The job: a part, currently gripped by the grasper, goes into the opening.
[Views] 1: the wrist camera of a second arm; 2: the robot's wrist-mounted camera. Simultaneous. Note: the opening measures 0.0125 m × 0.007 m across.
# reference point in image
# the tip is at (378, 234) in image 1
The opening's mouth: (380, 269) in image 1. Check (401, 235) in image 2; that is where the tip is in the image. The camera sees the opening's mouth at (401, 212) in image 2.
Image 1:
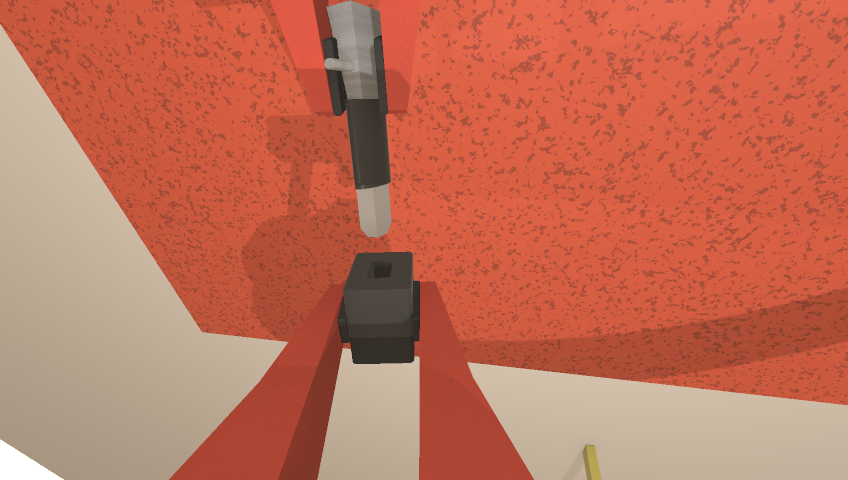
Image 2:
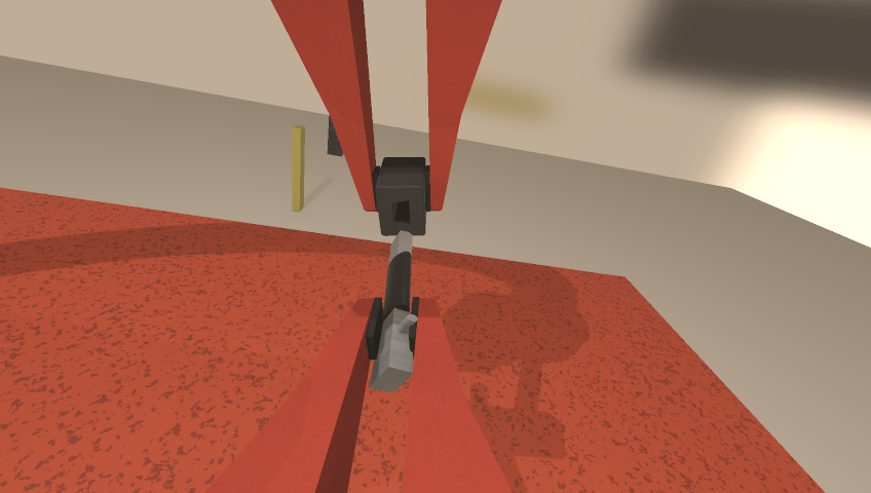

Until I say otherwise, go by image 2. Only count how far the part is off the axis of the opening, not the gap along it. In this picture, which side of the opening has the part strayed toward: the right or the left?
It has strayed toward the right.

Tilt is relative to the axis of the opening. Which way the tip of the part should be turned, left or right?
It should be turned to the right.

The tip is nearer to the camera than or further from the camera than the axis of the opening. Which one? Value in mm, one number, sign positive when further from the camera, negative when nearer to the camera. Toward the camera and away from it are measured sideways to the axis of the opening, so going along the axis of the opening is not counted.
4.6

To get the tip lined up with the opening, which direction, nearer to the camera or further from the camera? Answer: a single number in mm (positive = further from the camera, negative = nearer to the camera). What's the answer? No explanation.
-4.6

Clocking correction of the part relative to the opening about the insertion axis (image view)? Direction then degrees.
CCW 30.2 deg

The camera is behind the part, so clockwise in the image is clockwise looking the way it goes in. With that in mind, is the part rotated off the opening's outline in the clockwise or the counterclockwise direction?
It's rotated off in the clockwise direction.

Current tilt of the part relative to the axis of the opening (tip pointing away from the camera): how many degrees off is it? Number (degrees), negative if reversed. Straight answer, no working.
-4.9

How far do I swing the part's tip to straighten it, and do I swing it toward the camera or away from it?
4.9°, away from the camera
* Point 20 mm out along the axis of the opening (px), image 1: (376, 213)
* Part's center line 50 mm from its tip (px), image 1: (363, 71)
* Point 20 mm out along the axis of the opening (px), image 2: (397, 240)
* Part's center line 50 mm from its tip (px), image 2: (394, 336)
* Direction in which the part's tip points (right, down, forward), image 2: [-0.02, -0.70, 0.72]
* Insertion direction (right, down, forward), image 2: [0.01, -0.63, 0.78]
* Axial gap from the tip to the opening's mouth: 10.8 mm
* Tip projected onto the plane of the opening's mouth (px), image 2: (403, 221)
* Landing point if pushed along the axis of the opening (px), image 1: (380, 262)

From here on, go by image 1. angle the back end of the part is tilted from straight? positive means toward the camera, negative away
-5.3°

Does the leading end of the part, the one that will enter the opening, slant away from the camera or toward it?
toward
